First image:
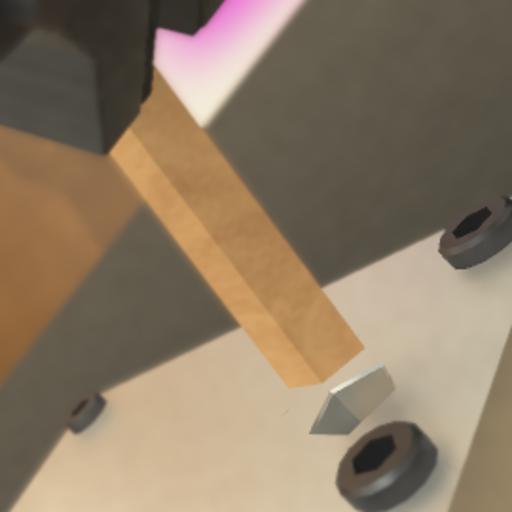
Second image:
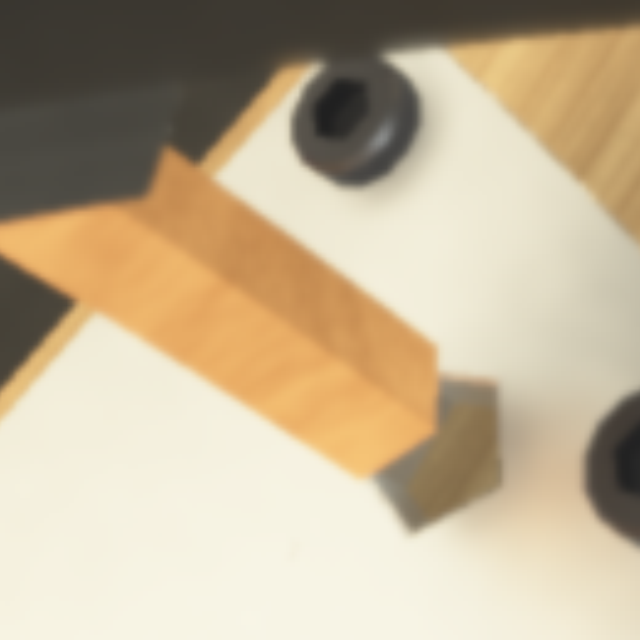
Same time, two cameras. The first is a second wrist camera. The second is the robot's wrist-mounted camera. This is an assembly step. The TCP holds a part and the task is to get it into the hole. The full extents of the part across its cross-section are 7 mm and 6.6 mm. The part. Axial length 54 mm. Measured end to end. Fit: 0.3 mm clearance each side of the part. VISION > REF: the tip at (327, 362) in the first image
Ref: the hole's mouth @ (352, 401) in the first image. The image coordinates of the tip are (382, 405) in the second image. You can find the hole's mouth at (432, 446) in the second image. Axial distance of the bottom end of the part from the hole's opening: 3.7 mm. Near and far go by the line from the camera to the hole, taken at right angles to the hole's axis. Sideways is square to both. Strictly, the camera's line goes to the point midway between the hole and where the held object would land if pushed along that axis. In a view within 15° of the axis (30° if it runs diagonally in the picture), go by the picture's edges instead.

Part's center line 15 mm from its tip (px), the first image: (214, 212)
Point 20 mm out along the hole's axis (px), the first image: (181, 223)
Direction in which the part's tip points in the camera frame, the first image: [0.62, 0.77, 0.13]
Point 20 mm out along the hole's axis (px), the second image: (150, 285)
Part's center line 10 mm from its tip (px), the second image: (234, 302)
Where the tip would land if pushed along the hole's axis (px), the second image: (426, 432)
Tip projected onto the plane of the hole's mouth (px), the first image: (357, 393)

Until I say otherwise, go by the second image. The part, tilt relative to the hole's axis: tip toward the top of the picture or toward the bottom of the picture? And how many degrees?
4 degrees down

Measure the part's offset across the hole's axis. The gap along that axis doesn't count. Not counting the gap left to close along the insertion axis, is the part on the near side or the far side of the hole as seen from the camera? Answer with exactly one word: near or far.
far

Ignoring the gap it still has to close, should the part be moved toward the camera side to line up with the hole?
Yes

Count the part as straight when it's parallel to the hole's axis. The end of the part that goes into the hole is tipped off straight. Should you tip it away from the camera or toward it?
away

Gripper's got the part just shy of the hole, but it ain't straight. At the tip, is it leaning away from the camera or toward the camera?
Toward

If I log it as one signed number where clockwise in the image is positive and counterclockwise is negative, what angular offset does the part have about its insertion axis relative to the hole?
-3°

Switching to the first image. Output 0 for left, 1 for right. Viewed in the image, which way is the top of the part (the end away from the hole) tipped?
1

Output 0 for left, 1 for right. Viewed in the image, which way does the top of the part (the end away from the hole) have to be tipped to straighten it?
0
